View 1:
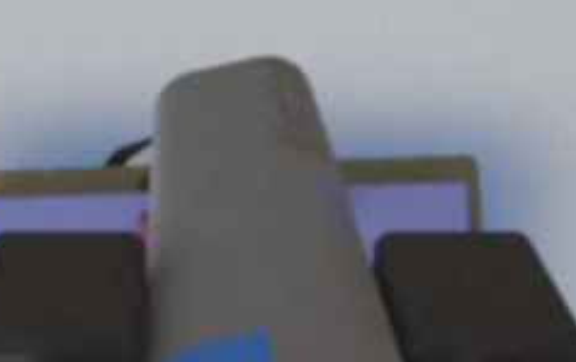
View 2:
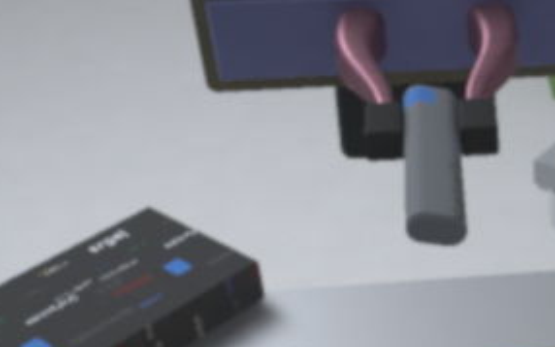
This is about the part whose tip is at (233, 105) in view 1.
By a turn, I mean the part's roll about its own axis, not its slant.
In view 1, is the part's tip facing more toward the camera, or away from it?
away
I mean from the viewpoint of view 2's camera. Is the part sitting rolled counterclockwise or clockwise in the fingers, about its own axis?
clockwise
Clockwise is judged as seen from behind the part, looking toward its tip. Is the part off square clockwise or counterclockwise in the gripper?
counterclockwise
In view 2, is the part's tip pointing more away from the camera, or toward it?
toward
